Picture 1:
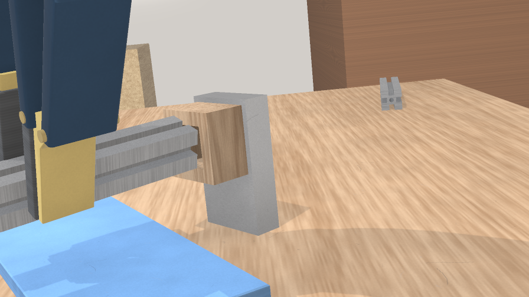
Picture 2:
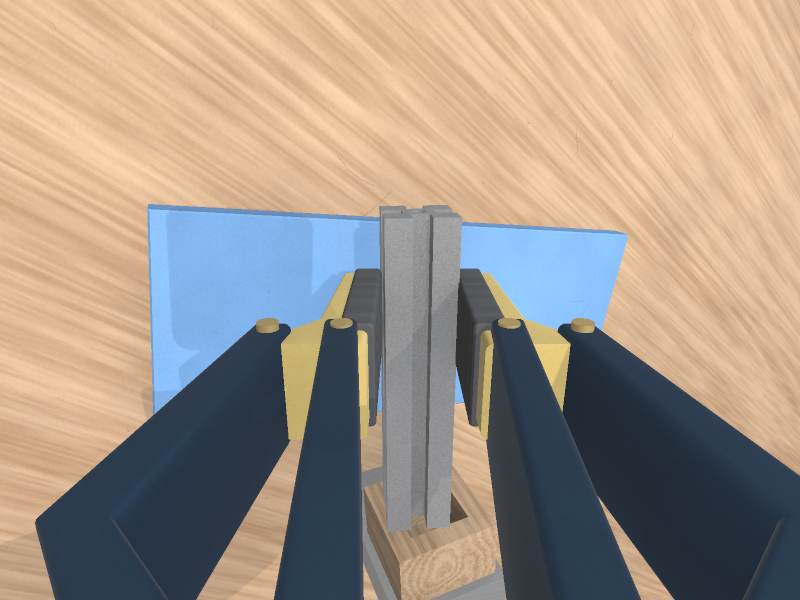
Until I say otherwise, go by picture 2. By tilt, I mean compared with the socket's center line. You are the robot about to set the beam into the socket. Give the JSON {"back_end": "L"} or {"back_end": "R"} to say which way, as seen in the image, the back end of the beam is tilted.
{"back_end": "R"}
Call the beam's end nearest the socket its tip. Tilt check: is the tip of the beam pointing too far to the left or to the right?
left
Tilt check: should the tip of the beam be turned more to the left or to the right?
right
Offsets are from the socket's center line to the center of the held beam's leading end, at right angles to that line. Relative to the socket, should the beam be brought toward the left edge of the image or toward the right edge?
It should be brought toward the right edge.
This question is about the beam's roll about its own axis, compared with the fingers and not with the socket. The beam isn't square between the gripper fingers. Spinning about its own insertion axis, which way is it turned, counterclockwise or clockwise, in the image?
counterclockwise
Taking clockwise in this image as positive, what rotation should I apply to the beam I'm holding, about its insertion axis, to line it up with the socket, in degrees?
-16°
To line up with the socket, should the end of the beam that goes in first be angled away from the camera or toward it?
away
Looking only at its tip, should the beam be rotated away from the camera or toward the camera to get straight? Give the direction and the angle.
Away from the camera, 4°
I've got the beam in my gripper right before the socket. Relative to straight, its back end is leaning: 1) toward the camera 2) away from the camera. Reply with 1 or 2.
2
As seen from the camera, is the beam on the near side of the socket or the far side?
near
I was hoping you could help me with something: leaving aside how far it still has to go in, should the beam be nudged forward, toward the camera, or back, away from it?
back
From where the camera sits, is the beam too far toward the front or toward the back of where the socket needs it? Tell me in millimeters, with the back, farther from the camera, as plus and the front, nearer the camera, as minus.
-6.2 mm
